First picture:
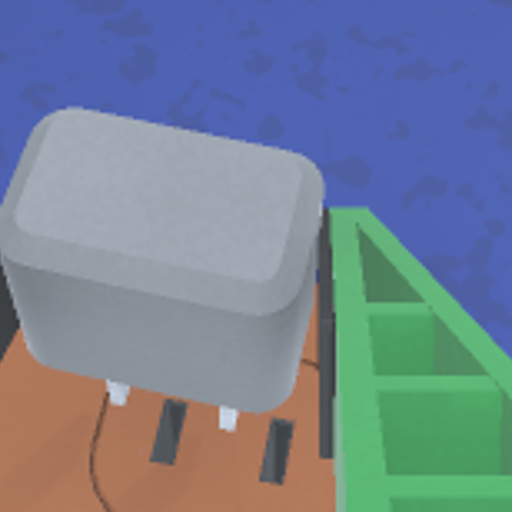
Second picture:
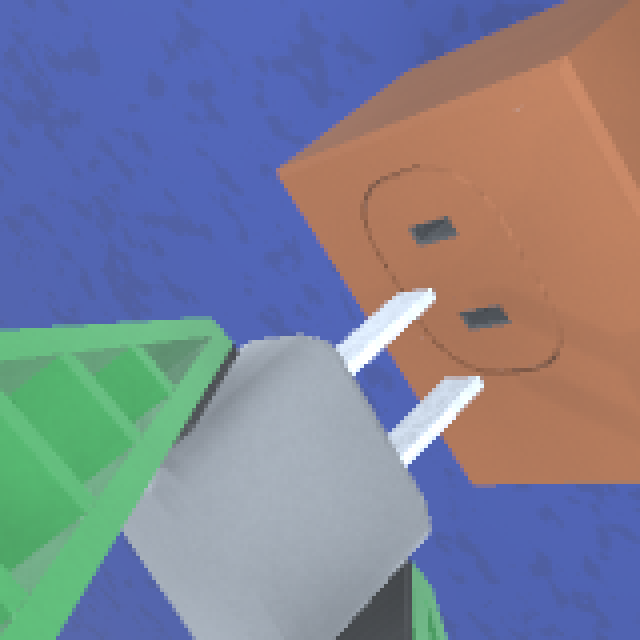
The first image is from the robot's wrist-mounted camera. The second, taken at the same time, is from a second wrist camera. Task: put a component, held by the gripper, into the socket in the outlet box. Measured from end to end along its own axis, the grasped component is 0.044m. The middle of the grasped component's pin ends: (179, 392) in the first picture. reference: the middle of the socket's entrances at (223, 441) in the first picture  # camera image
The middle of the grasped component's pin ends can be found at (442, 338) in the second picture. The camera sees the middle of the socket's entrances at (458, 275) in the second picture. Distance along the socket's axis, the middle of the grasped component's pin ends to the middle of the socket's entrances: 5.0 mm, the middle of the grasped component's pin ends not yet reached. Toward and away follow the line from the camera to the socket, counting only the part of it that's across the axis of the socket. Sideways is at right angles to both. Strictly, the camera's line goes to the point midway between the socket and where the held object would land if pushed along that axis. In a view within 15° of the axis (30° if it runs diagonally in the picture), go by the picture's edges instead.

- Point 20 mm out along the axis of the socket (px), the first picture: (216, 369)
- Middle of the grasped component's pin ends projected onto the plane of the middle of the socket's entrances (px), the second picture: (465, 315)
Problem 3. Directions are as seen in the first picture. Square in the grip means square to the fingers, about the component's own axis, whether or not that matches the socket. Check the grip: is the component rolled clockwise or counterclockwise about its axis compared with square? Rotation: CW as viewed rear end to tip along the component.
Clockwise
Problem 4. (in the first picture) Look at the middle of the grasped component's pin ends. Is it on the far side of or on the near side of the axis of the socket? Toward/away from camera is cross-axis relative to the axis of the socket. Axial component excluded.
Far side
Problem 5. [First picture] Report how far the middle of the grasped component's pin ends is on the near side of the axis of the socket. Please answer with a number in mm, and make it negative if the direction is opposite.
-4.5
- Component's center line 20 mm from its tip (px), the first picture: (172, 315)
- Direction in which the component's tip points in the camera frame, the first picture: [-0.03, 0.61, 0.79]
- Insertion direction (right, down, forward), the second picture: [0.60, -0.55, 0.58]
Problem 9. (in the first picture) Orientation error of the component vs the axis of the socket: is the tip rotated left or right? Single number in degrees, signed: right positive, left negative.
-1
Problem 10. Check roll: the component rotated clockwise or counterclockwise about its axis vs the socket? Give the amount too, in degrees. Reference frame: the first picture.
2 degrees clockwise
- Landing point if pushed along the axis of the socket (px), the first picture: (182, 409)
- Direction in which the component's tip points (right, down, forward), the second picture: [0.61, -0.53, 0.59]
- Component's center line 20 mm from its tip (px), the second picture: (338, 437)
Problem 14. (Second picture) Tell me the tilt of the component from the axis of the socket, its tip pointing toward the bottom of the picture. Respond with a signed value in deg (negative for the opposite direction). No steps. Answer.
1
